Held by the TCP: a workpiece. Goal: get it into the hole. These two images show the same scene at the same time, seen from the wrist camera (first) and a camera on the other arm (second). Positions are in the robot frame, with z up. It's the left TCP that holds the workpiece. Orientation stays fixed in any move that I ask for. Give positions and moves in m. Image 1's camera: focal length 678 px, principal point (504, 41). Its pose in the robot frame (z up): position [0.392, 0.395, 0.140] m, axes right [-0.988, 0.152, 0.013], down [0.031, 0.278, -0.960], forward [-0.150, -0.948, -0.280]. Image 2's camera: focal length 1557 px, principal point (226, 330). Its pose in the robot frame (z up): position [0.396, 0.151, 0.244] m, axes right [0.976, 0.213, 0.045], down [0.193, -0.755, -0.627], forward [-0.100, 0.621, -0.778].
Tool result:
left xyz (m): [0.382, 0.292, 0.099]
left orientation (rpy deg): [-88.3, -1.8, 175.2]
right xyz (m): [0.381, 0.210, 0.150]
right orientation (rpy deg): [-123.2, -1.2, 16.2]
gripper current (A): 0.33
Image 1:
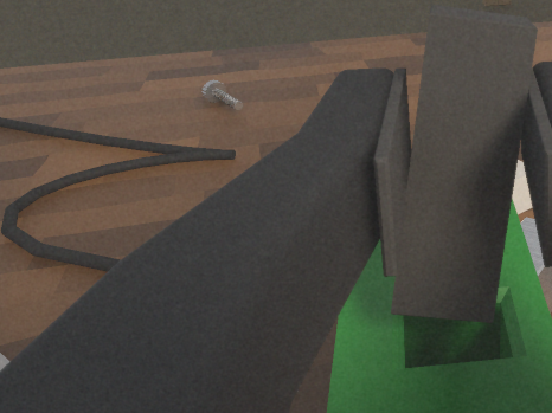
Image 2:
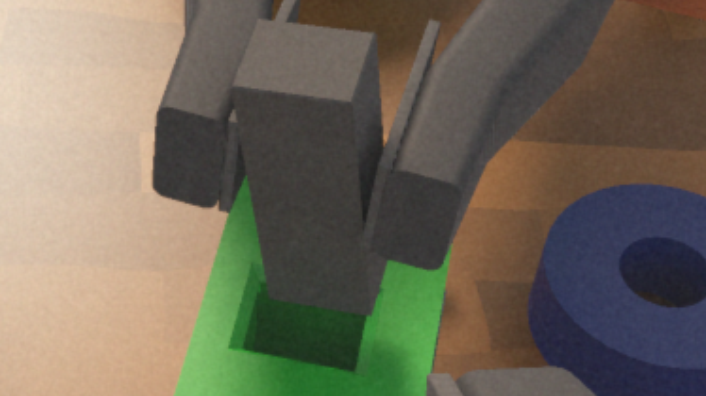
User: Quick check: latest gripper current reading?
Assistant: 0.33 A
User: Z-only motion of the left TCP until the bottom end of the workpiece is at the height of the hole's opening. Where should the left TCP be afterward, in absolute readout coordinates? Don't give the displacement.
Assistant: [0.382, 0.292, 0.092]
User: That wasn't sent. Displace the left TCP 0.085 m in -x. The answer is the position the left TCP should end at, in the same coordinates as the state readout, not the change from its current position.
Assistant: [0.297, 0.292, 0.099]
